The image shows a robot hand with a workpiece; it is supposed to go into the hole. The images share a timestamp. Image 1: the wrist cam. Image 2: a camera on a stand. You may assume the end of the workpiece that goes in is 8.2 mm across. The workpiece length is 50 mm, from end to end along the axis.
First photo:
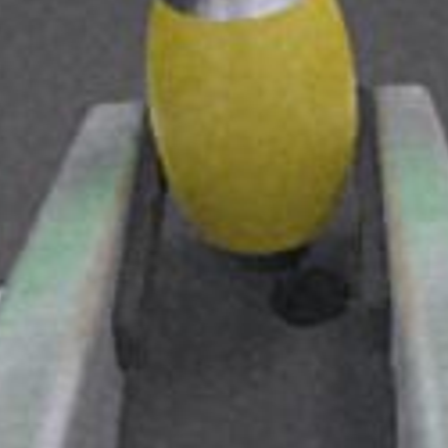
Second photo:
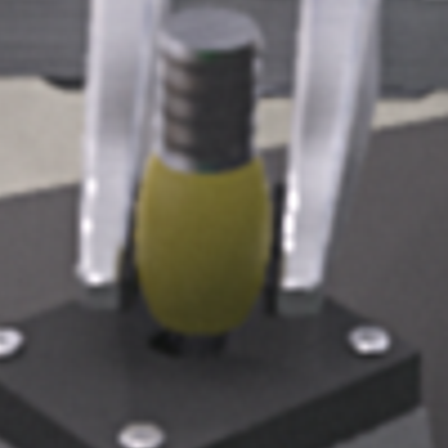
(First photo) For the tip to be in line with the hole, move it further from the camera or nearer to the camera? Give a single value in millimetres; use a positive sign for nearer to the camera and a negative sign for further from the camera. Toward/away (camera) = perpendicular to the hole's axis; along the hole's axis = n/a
+4.6
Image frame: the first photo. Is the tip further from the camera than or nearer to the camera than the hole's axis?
further
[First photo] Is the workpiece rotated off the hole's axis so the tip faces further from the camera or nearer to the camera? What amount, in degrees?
2 degrees nearer
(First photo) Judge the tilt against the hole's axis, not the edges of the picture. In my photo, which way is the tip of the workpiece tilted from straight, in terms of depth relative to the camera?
Toward the camera
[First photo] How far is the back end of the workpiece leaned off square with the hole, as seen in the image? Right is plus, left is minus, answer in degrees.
-2°
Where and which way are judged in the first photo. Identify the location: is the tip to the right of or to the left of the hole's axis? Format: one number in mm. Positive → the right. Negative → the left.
-3.4
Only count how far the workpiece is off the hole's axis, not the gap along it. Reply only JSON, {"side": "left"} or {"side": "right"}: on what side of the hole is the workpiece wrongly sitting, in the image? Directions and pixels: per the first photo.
{"side": "left"}
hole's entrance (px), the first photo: x=309, y=294
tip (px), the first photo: x=272, y=248
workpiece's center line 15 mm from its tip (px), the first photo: x=257, y=126
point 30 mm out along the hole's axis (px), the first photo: x=293, y=41
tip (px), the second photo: x=199, y=342
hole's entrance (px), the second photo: x=176, y=340
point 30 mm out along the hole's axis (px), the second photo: x=176, y=155
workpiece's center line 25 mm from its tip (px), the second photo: x=204, y=189
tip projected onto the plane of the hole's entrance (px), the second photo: x=198, y=356
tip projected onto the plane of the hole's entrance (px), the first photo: x=273, y=266
